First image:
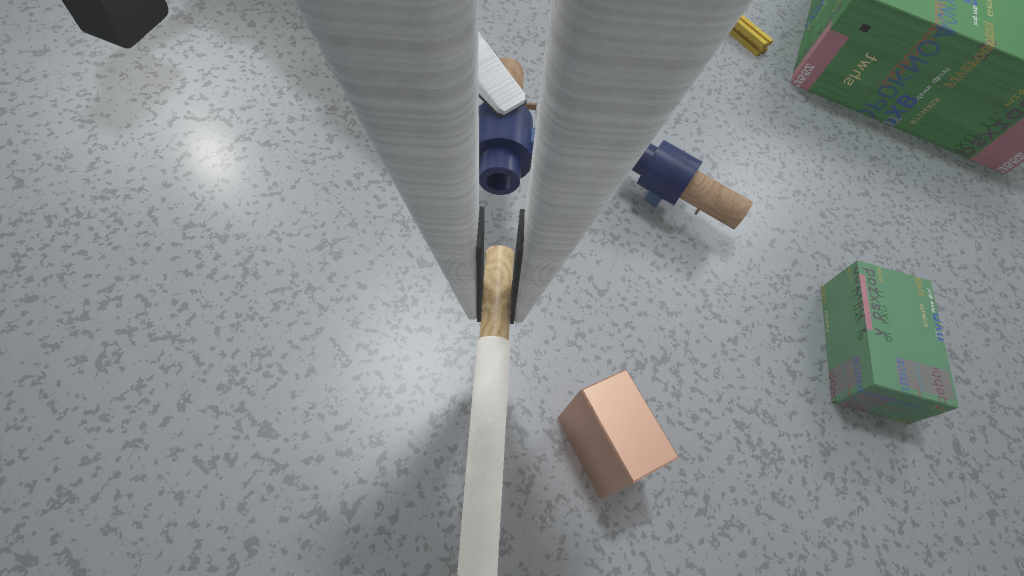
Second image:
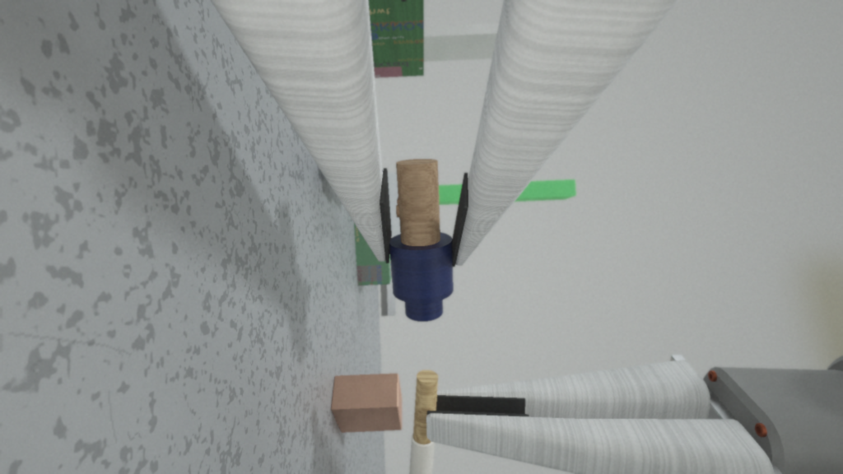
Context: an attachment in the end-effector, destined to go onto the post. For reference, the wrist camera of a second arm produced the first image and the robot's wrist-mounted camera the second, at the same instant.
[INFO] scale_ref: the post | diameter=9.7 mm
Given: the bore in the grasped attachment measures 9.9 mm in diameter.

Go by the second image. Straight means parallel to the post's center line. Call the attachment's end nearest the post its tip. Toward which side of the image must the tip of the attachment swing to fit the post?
Left

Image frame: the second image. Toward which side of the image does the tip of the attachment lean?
Right

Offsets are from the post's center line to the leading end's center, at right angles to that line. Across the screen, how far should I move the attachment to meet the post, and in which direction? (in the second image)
3.2 mm to the right

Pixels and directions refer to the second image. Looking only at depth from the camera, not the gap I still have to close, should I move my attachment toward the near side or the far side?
Toward the far side.

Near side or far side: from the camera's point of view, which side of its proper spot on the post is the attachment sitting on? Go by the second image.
Near side
